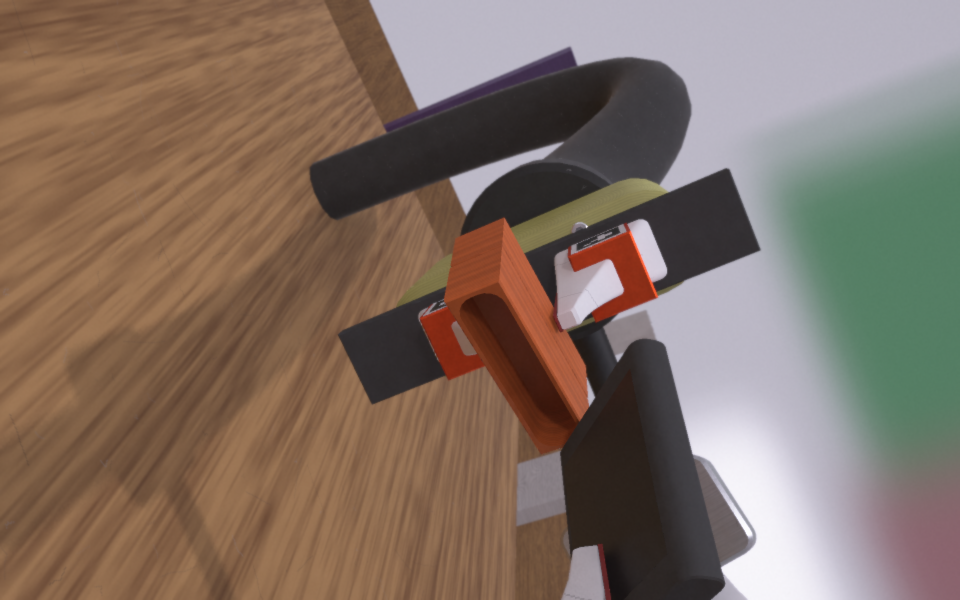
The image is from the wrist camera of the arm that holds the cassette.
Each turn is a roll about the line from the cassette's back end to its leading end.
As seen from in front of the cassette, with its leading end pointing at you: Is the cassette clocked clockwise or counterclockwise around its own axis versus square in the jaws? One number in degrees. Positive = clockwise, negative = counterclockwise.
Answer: -28
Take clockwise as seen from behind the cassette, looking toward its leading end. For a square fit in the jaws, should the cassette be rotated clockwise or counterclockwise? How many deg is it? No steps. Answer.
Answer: 28 deg counterclockwise
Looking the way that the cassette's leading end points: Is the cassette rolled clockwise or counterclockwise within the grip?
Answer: Clockwise
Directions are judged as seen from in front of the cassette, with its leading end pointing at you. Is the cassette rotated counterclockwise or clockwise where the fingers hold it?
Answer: Counterclockwise
